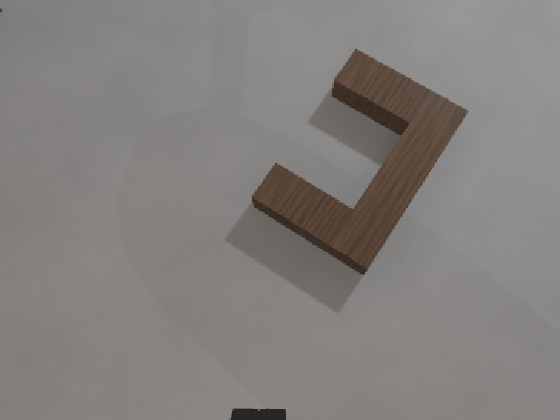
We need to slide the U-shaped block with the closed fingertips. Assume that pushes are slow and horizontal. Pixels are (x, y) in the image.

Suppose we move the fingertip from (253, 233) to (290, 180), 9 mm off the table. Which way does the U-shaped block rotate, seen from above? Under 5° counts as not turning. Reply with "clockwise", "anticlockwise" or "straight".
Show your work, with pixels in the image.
In the image, it goes mostly up.
The center of mass is at (370, 166).
The push's line passes left of the center of mass.
Pushing up, left of the center of mass, turns it clockwise.
Answer: clockwise
